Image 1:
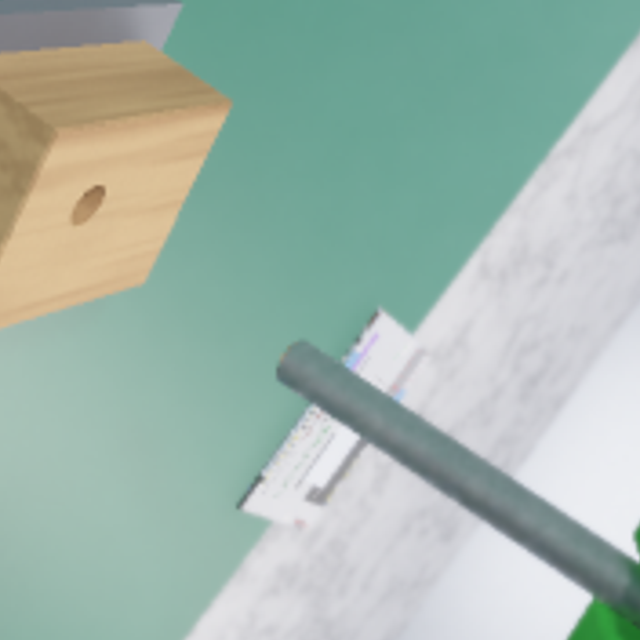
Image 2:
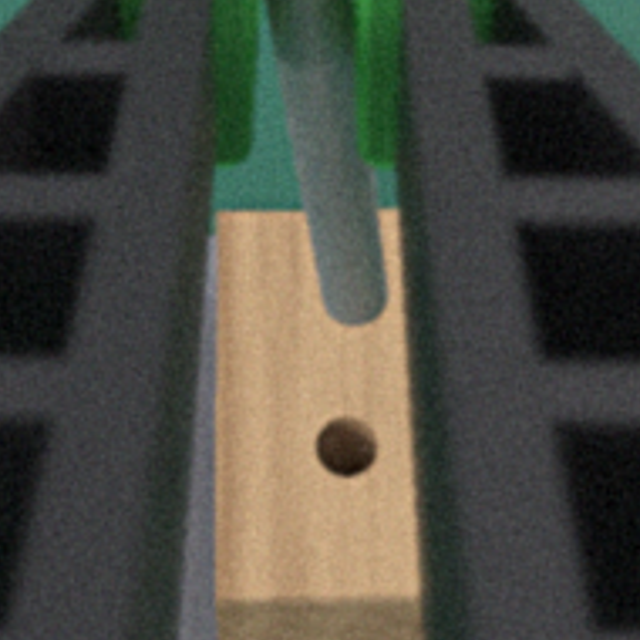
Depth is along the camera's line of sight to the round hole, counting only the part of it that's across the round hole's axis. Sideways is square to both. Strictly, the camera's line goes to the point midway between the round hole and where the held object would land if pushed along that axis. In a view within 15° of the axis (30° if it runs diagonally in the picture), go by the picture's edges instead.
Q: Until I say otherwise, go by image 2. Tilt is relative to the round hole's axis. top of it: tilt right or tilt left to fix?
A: right
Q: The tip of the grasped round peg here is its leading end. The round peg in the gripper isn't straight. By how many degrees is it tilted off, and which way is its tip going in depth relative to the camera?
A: 4°, tip away from the camera
